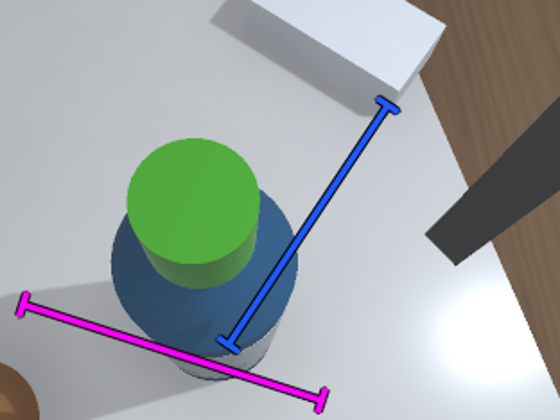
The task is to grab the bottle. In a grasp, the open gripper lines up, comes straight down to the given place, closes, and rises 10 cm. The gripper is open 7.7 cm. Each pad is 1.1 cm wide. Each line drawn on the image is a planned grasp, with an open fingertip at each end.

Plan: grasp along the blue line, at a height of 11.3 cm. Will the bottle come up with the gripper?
No
